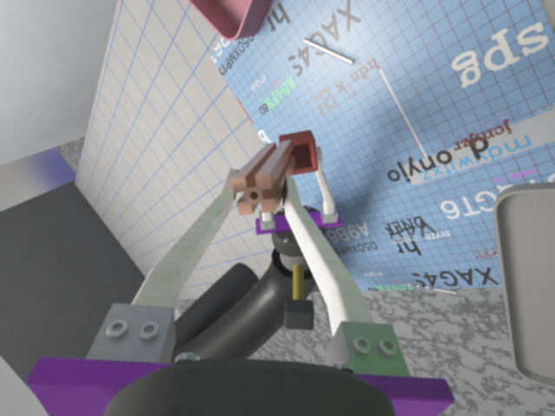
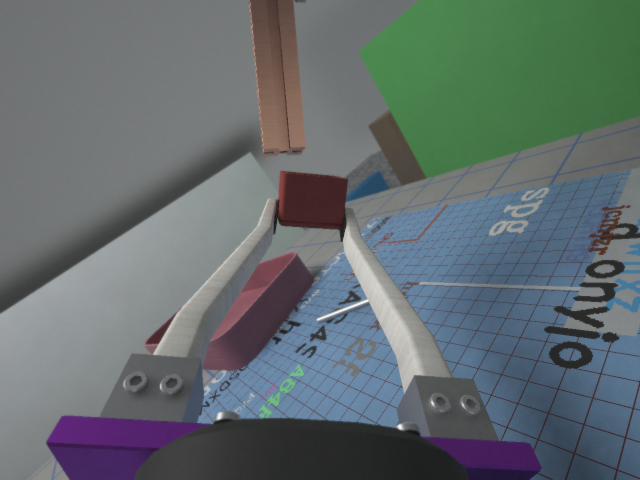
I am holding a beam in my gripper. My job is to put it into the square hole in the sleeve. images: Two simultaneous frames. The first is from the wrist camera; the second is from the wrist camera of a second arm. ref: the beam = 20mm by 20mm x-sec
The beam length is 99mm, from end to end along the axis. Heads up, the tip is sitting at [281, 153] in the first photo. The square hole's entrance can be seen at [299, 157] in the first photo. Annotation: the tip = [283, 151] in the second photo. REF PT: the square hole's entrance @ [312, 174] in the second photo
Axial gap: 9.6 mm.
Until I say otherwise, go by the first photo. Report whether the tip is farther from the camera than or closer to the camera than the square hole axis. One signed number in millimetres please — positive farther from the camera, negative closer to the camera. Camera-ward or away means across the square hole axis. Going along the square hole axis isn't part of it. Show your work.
The first photo: tip at [281, 153], square hole at [299, 157]
The second photo: tip at [283, 151], square hole at [312, 174]
Let g be the gap along the axis, d the offset away from the first photo's camera, and s the offset to the right in the first photo
s ≈ -14.0 mm
In the first photo it looks -6.6 mm out along the axis: 0.37 g + 0.93 d + 0.07 s = -6.6
In the second photo it looks 9.9 mm out along the axis: 1.0 g - 0.03 d + 0.01 s = 9.9
Solving: g = 9.7 mm, d = -9.9 mm
Answer: -9.9

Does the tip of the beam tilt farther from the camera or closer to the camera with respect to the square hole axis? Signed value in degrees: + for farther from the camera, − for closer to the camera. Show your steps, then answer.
Tip at [281, 153]
50 mm back along its center line: [270, 170]
If it were straight, that would be at [284, 180]
The difference has a component of 11.9 px closer to the camera
At about 1.39 px/mm, that's 11.9 / 1.39 = 8.6 mm
Its tail end leans asin(8.6 / 50) = 10° that way, so its tip points farther from the camera
Answer: 10

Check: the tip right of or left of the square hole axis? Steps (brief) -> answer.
Tip at [281, 153], square hole at [299, 157]
Gap along the axis ≈ 9.6 mm
Pushed straight in, it lands at [280, 149]
Its miss has a component of 16.7 px left
Scale that way ≈ 1.19 px/mm
Offset = 16.7 / 1.19 = 14.0 mm
Answer: left

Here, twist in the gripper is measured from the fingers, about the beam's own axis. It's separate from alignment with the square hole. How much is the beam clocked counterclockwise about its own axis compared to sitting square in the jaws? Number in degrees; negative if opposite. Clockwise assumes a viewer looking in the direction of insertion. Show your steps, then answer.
Across its tip, its midline runs from [269, 155] to [293, 152]
Square in the fingers, that would run from [269, 151] to [293, 156]
So it's rolled about 20° counterclockwise
Answer: 20

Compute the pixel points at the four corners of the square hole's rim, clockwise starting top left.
[284, 147], [310, 143], [313, 167], [288, 171]

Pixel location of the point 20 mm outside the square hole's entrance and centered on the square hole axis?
[301, 167]

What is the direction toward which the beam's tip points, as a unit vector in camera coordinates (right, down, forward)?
[0.15, -0.38, 0.91]

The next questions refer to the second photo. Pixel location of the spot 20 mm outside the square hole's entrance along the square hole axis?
[315, 132]

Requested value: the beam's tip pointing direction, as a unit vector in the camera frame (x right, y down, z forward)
[0.08, 0.99, 0.07]

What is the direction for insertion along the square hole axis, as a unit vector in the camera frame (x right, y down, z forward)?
[-0.10, 0.97, 0.22]

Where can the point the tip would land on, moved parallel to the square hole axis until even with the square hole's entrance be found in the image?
[282, 171]

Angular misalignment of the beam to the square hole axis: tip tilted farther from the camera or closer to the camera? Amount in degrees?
closer, 9 degrees

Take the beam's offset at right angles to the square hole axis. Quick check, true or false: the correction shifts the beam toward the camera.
True
